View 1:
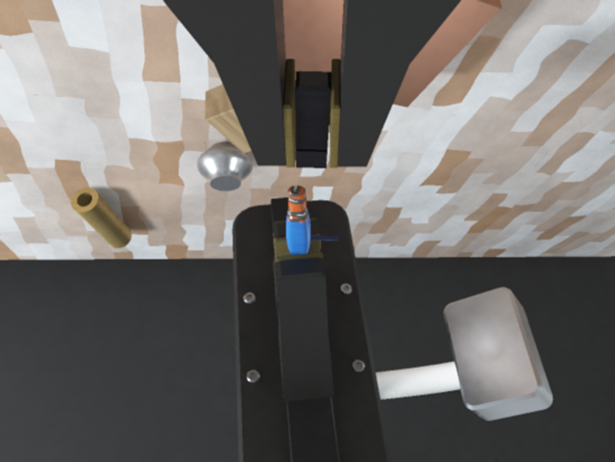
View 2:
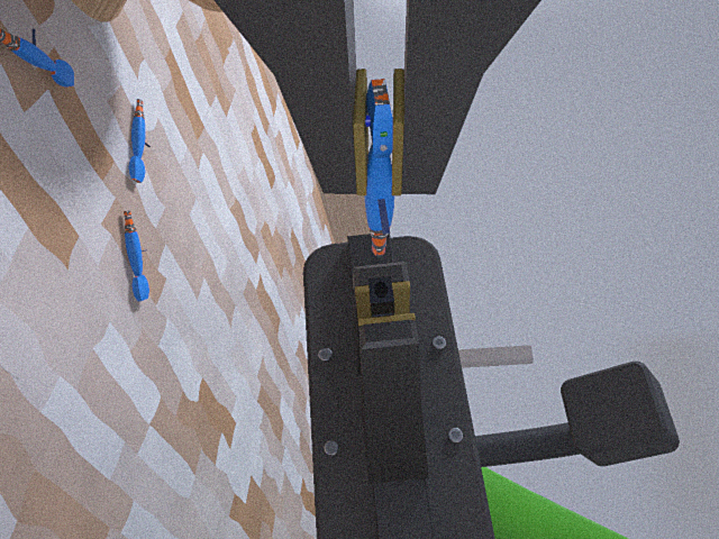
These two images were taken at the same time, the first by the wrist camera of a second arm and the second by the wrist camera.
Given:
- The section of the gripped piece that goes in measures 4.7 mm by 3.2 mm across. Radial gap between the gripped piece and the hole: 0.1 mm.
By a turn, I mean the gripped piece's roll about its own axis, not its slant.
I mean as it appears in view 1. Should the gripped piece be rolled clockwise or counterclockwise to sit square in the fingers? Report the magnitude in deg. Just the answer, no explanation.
8 degrees counterclockwise

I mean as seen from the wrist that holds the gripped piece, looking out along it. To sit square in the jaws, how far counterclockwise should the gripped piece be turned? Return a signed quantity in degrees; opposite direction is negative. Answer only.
-8

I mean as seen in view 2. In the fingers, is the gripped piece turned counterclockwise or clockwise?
Counterclockwise

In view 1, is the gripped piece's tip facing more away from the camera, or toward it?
Toward
